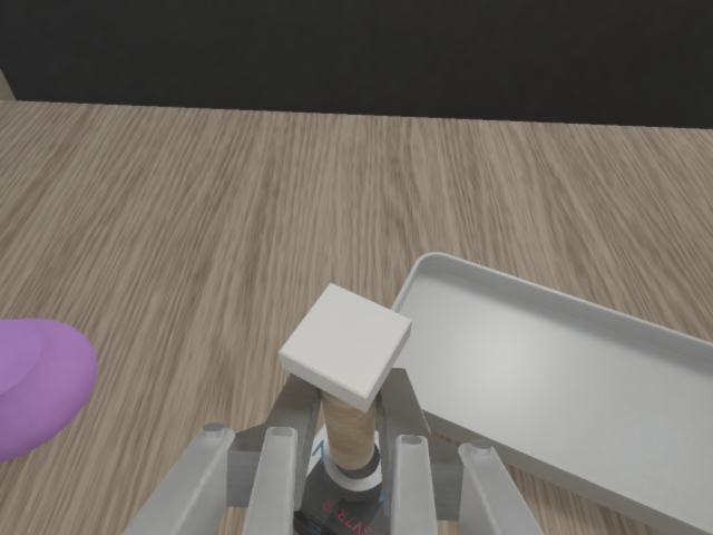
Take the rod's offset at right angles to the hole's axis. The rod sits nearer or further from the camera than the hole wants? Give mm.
Further, 0.9 mm.

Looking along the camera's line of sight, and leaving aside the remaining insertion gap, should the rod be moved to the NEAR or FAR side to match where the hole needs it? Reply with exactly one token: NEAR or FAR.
NEAR

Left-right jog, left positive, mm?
-2.5 mm

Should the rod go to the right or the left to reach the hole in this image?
The right

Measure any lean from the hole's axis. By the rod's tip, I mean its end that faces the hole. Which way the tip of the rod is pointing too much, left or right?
It points too much to the right.

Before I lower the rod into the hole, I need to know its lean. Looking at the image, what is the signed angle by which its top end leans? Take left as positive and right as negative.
2°

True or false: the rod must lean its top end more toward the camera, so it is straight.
False

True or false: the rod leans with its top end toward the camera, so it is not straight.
True

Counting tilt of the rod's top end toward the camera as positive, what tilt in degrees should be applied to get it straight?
-4°
